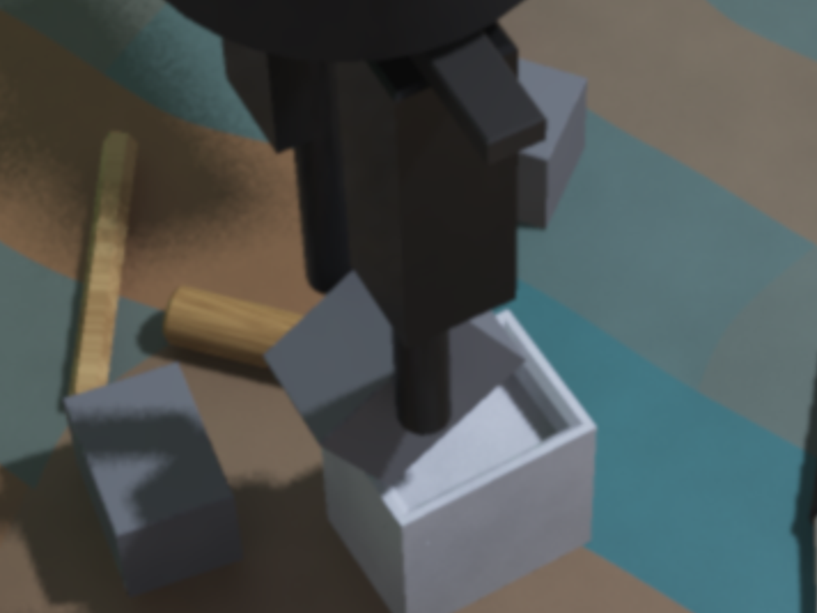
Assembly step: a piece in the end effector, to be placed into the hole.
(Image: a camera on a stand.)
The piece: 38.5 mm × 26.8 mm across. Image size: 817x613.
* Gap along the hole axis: 17.6 mm
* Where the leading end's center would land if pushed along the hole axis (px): [430, 428]
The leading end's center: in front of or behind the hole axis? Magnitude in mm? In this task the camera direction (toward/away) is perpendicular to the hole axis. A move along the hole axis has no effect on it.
In front, 3.1 mm
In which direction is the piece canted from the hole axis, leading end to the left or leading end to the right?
Right
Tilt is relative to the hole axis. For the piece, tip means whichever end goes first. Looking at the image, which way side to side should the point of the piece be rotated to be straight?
Left
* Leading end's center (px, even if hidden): [429, 380]
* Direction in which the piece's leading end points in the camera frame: [0.51, 0.28, 0.81]
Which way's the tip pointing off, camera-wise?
Away from the camera.
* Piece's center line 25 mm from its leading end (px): [362, 337]
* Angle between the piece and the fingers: 33°
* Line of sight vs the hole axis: 34°
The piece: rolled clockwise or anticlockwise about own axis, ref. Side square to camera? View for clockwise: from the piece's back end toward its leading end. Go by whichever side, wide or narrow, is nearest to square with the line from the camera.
Clockwise
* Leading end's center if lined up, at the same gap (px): [455, 367]
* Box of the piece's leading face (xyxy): [336, 277, 525, 484]
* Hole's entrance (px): [456, 415]
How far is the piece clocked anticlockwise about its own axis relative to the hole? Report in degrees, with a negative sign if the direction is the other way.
-2
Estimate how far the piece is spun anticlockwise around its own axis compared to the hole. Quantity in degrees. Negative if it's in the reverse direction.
-2
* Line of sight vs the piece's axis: 39°
